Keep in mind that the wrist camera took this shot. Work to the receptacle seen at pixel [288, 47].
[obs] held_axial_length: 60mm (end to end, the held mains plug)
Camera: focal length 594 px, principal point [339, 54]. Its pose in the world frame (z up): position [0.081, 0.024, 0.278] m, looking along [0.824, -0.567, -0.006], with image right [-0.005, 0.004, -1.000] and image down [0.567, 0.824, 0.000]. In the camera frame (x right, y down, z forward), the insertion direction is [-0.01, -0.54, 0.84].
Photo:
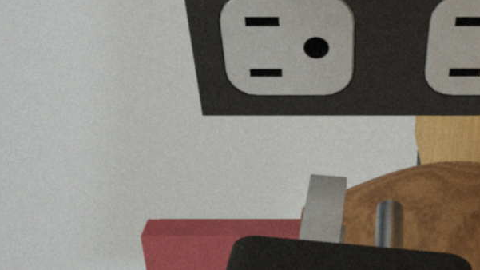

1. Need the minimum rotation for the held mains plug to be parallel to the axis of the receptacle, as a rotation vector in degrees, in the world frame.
[-5, -2, 2]
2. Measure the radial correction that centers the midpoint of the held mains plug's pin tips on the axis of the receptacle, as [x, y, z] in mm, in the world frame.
[-12.5, -5.2, 13.8]
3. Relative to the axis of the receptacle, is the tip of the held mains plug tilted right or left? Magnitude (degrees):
Right, 6°
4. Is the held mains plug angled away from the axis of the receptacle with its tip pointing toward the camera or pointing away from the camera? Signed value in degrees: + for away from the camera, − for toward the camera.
-3
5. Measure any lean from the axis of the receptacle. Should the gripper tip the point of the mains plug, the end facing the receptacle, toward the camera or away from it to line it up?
Away from it
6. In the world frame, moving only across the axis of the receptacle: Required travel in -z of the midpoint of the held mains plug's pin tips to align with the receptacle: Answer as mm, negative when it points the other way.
-13.8
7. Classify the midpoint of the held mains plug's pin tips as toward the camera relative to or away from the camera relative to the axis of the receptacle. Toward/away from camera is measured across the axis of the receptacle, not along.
Away
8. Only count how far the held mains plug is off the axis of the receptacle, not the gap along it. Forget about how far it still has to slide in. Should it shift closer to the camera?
Yes
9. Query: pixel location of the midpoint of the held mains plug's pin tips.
[357, 204]
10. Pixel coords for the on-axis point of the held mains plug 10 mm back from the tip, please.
[353, 251]
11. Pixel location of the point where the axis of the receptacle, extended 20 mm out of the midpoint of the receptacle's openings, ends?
[281, 106]
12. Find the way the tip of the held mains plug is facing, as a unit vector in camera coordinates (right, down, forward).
[0.10, -0.57, 0.81]
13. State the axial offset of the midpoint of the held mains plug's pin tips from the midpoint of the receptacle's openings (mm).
31.1 mm
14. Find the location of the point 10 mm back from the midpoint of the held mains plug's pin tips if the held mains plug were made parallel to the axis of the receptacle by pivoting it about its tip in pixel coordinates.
[359, 249]
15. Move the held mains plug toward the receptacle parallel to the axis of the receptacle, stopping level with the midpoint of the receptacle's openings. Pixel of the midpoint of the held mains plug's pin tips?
[353, 99]
